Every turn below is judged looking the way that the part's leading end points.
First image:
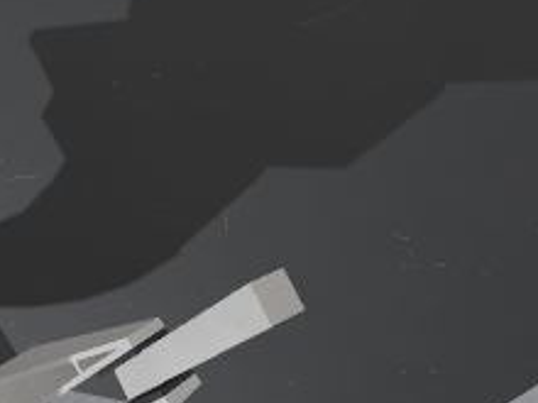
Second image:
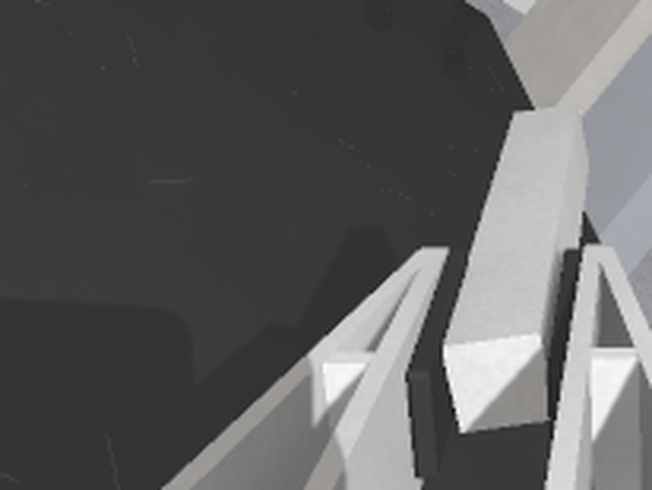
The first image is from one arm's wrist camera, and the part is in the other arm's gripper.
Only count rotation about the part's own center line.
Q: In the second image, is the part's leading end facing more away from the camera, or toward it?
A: away
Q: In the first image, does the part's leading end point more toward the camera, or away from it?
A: toward
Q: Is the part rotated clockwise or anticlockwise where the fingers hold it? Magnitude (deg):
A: anticlockwise, 8°
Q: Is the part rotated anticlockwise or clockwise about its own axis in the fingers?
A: anticlockwise
